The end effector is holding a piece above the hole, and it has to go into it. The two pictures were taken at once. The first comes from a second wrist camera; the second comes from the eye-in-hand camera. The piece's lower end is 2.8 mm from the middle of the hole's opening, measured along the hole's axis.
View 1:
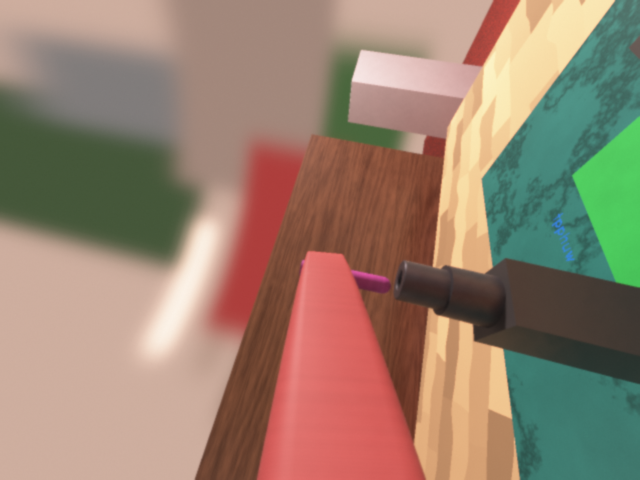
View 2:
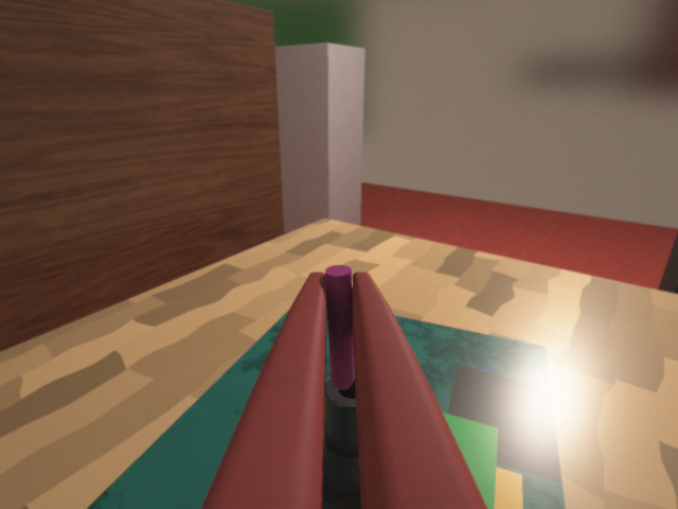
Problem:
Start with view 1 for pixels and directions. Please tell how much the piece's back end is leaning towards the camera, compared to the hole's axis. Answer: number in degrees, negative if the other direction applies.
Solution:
-1

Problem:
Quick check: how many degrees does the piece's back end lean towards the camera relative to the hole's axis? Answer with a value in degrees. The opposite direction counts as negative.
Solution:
-1

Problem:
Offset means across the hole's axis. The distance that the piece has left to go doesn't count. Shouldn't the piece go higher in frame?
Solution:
Yes

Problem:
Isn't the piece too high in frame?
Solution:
No

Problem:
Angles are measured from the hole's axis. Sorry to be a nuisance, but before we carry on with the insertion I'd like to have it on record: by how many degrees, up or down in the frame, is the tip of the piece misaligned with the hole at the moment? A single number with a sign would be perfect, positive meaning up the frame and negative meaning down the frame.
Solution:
+2°

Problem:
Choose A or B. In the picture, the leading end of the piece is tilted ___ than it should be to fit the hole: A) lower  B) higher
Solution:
B
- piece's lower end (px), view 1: [390, 287]
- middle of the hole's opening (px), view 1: [399, 279]
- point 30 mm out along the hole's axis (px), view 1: [328, 262]
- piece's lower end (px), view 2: [342, 386]
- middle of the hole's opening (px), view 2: [351, 388]
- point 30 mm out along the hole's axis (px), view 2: [353, 302]
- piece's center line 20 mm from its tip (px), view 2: [340, 329]
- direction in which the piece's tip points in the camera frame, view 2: [0.04, 0.93, 0.38]
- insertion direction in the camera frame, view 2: [0.00, 0.93, 0.38]
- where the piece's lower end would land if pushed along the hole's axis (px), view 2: [342, 394]
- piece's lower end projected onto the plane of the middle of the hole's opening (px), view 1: [397, 288]

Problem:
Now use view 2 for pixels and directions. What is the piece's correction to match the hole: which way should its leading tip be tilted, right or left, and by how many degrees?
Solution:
Left, 2 degrees
